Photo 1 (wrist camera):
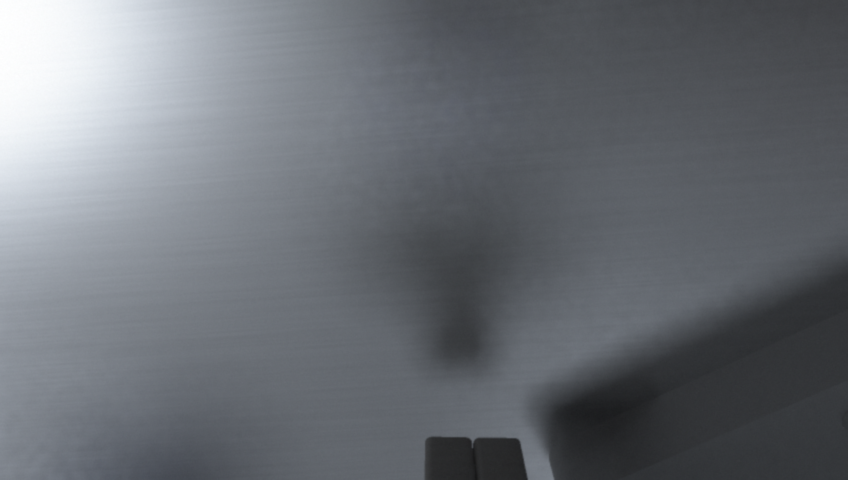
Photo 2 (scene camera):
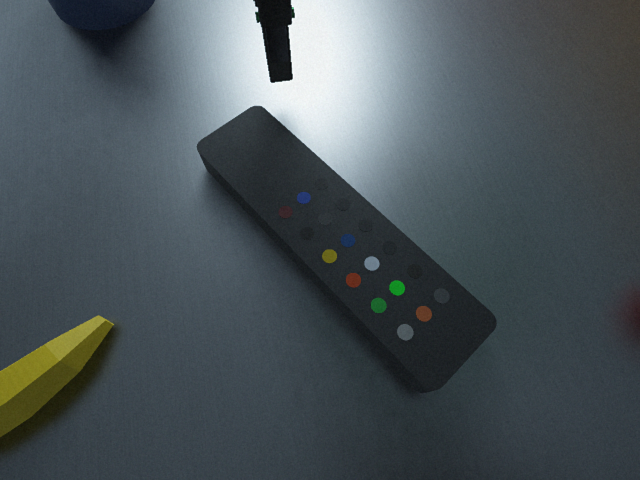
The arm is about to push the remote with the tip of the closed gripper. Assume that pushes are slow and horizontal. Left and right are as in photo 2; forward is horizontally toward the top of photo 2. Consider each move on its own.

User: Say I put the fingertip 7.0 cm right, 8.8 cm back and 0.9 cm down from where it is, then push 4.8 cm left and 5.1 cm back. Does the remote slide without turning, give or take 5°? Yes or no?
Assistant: No

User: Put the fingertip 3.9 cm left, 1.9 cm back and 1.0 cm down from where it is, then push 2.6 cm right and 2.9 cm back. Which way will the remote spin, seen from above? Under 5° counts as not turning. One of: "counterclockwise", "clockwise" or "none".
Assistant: none

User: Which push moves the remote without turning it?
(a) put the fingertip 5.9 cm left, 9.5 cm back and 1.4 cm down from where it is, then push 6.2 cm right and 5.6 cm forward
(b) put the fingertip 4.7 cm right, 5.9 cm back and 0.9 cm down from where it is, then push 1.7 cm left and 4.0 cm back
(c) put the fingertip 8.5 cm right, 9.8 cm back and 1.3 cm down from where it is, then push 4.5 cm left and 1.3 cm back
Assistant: (b)

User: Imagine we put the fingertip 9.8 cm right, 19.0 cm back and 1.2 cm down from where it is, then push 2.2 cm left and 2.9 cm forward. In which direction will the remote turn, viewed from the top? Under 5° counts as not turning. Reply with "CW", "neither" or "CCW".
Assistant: neither

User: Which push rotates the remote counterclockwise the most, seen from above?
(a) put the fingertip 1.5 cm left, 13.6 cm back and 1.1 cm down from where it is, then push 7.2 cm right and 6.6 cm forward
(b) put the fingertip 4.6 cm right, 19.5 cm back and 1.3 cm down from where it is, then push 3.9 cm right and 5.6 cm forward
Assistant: (b)

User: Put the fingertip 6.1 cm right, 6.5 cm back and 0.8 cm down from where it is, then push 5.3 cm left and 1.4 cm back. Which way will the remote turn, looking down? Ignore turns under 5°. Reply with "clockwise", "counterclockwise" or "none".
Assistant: counterclockwise

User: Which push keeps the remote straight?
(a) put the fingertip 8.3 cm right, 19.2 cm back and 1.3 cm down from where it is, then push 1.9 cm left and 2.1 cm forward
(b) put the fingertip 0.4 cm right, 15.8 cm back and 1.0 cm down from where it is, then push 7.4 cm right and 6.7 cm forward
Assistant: (a)

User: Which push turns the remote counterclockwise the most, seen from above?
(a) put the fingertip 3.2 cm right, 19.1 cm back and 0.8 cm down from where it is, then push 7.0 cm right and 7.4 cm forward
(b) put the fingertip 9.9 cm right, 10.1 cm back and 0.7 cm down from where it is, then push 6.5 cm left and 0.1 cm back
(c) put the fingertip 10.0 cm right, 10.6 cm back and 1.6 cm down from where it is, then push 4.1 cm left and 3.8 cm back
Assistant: (a)
